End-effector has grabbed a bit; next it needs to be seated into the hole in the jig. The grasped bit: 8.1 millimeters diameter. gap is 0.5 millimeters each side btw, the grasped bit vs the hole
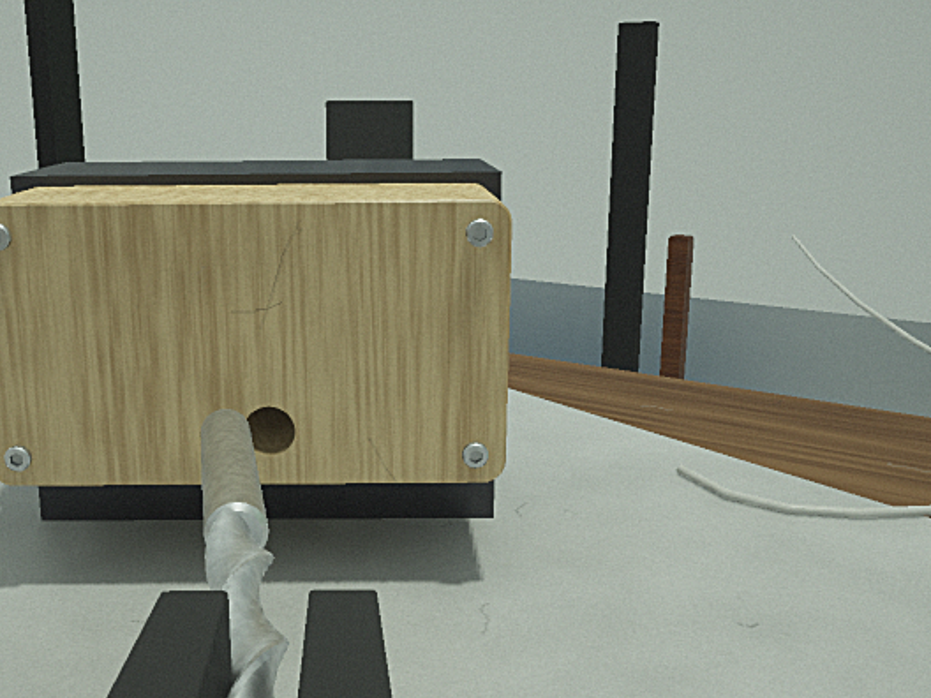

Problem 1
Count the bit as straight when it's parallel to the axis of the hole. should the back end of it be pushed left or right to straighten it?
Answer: left
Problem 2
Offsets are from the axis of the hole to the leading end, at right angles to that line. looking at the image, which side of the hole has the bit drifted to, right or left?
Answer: left
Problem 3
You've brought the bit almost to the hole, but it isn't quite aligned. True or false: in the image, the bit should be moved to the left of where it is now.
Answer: False
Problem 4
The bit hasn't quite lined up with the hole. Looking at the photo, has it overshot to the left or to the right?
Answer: It has overshot to the left.
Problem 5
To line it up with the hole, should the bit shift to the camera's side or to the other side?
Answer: the other side
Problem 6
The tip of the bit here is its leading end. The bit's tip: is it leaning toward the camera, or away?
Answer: away
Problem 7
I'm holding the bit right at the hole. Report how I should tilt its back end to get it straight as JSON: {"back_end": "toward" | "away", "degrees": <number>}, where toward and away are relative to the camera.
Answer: {"back_end": "away", "degrees": 4}
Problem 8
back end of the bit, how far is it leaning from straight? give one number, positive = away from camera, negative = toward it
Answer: -4°
